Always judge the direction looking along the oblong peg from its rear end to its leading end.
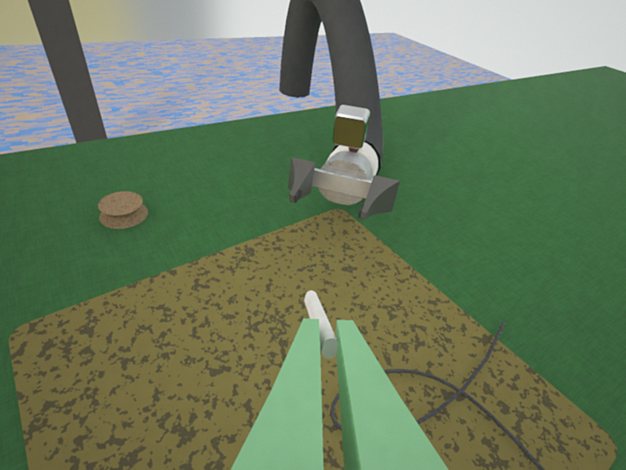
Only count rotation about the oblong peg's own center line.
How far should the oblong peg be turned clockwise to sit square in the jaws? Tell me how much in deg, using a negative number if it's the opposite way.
-13
